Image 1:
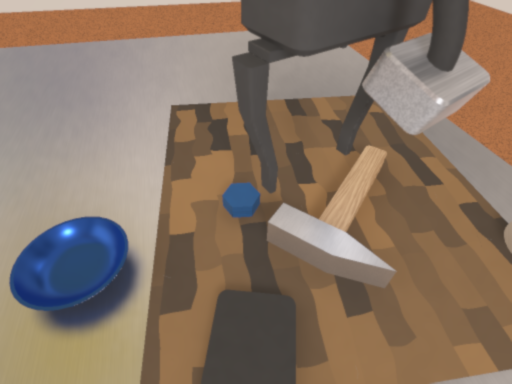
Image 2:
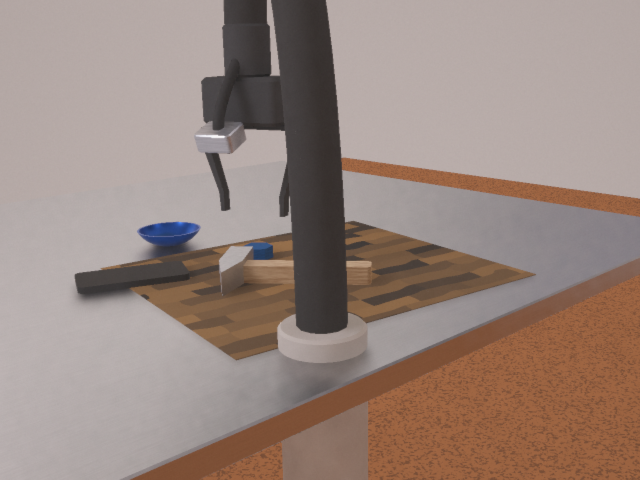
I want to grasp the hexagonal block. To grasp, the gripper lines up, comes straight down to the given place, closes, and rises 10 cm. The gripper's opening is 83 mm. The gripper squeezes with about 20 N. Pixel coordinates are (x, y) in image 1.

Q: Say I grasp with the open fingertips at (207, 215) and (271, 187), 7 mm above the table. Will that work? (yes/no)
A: yes
